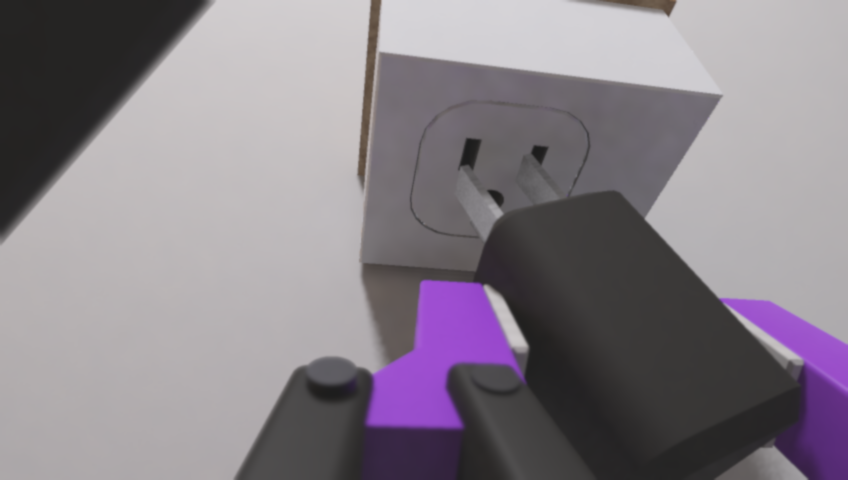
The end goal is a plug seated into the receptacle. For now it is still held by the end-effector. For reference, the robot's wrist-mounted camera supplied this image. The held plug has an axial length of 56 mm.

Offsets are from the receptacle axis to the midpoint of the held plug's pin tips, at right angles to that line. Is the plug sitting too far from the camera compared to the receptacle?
No
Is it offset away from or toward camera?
Toward
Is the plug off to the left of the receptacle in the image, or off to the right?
It's off to the left.
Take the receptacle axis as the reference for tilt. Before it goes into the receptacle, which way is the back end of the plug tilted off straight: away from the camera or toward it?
The back end is tilted 7.3° away from the camera.
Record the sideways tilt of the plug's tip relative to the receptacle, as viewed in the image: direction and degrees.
Left, 20.9°
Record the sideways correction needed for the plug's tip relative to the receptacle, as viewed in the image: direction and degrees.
Right, 20.9°
